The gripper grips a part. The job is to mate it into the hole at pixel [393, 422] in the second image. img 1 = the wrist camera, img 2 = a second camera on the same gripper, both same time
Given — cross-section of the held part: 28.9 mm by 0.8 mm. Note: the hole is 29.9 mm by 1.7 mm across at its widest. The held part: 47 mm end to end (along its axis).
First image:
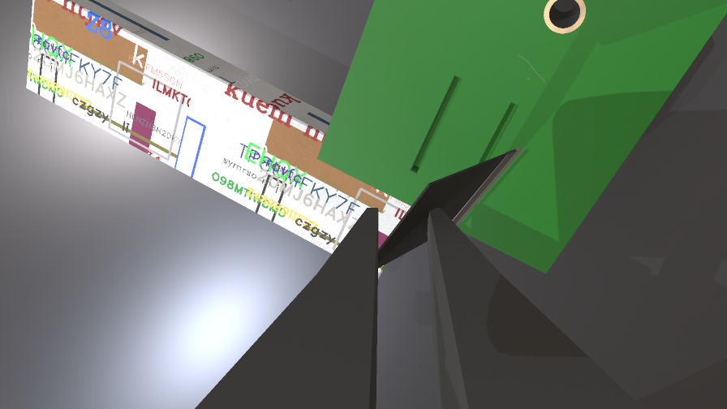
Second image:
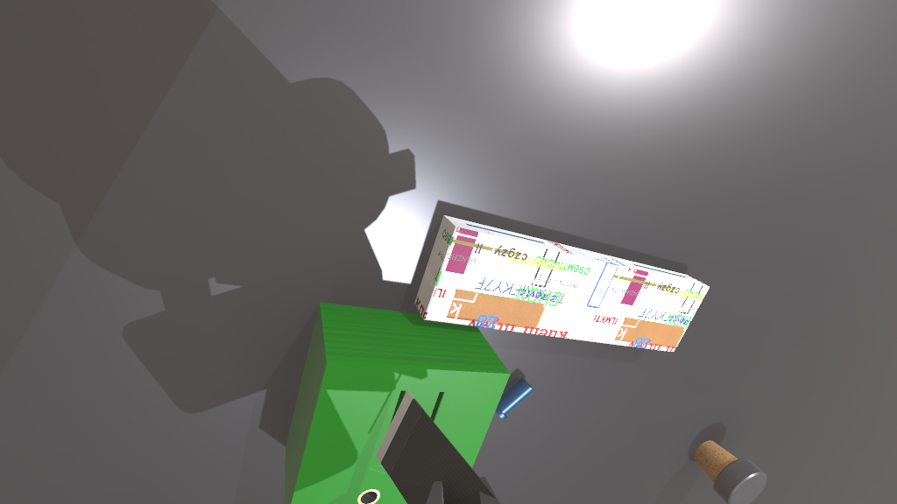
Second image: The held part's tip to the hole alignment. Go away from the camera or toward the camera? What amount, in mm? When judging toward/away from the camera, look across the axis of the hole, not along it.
7.2 mm away

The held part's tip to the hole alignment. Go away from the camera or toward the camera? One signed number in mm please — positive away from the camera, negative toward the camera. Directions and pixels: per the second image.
7.2

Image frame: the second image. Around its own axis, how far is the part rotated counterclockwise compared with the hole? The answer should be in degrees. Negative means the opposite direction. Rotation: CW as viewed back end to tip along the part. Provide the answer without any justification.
-10

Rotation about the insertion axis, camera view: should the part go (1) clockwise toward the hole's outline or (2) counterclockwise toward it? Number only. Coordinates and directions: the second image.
2

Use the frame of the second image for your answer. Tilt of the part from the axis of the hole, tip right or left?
Left

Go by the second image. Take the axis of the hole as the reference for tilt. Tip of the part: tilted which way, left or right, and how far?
17° to the left

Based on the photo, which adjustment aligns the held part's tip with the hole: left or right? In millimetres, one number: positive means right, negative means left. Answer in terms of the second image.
0.7

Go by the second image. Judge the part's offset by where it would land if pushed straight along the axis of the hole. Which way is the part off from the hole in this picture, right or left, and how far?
Left, 0.7 mm

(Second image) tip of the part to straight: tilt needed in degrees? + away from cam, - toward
+10°

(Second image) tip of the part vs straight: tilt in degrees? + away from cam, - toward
-10°
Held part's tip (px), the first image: (488, 187)
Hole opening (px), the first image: (488, 152)
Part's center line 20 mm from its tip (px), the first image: (453, 204)
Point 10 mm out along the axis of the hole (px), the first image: (483, 166)
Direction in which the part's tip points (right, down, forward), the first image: [0.59, -0.22, 0.78]
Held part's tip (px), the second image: (391, 423)
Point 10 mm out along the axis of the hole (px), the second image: (398, 442)
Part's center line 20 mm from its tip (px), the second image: (422, 464)
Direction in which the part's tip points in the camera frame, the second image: [-0.60, -0.43, 0.67]
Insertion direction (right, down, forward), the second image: [-0.32, -0.38, 0.87]
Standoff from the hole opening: 7.2 mm
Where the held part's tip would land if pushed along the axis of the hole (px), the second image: (387, 409)
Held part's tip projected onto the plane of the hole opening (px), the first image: (491, 177)
